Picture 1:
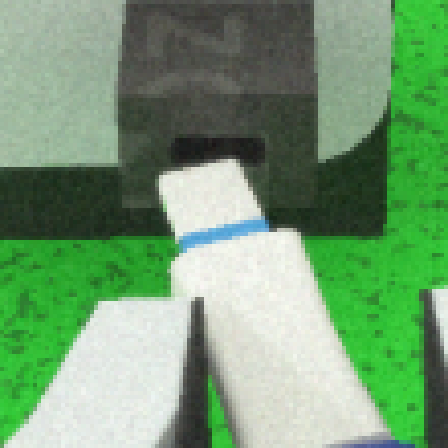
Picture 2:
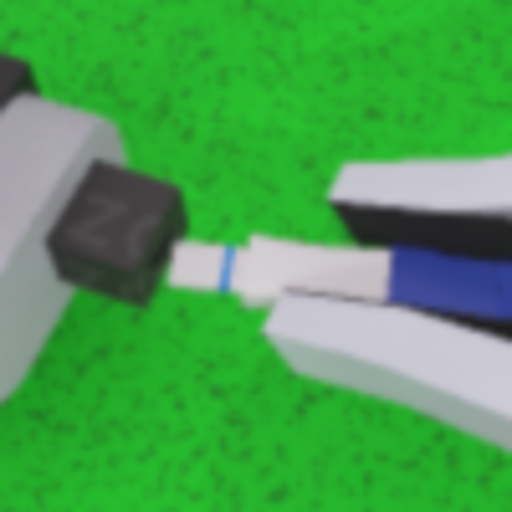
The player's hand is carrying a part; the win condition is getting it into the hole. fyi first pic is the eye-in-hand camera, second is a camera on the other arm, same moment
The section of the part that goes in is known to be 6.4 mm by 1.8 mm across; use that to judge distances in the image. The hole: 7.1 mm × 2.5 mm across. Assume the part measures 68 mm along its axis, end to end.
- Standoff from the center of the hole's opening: 2.3 mm
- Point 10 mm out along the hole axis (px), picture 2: [227, 270]
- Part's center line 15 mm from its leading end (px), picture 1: [255, 313]
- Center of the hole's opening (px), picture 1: [217, 152]
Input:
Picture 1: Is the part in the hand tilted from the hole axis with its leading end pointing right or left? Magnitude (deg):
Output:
17 degrees left
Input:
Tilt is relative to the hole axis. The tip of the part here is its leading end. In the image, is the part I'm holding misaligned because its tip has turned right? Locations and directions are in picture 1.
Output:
No
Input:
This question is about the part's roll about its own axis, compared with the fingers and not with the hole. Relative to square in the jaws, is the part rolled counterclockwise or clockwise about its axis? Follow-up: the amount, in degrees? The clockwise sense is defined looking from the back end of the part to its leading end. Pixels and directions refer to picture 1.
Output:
1 degree clockwise
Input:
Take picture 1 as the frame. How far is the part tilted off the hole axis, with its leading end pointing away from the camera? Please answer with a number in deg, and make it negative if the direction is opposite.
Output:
-4
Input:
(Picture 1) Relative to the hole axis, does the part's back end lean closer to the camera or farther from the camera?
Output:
Farther
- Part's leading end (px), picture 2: [173, 263]
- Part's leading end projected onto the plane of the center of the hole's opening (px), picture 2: [158, 258]
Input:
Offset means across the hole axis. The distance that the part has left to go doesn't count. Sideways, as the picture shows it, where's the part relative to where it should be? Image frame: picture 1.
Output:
Too far left
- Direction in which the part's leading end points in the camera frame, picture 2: [-0.99, -0.11, 0.04]
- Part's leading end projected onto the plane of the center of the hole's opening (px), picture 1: [198, 157]
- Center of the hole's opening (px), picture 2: [162, 248]
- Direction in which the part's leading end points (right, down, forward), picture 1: [-0.28, -0.58, 0.76]
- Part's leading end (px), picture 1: [197, 175]
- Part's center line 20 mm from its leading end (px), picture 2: [316, 279]
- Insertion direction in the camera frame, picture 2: [-0.92, -0.30, 0.25]
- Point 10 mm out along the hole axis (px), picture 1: [215, 233]
